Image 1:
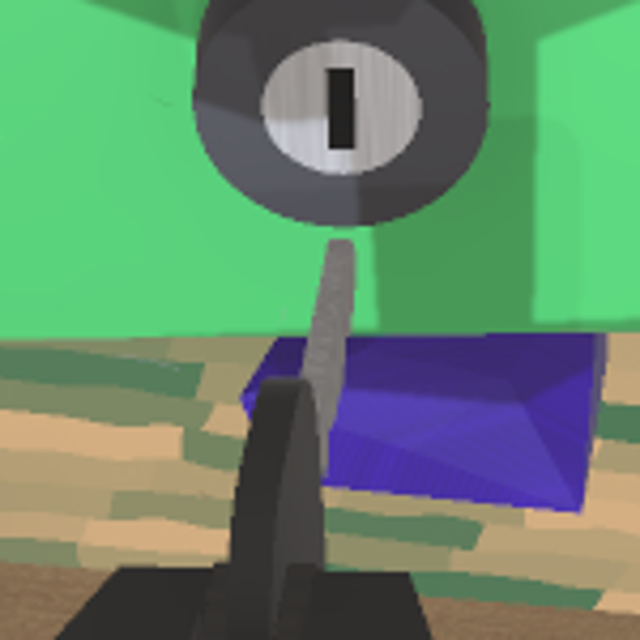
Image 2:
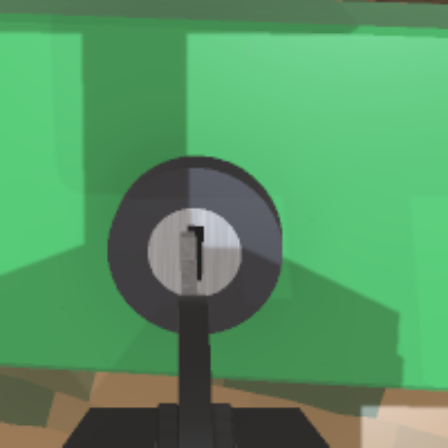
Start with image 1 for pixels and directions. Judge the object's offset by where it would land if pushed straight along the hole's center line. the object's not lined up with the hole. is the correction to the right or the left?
to the left
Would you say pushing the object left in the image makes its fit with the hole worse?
No
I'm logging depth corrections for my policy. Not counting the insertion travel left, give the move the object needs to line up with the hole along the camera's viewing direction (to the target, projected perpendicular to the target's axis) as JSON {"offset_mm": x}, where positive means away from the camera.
{"offset_mm": -6.3}
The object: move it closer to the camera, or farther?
Closer
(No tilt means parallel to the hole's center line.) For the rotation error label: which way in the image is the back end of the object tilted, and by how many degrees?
Left, 5°
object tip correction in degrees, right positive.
-5
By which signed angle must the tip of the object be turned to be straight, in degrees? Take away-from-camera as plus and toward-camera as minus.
-9°
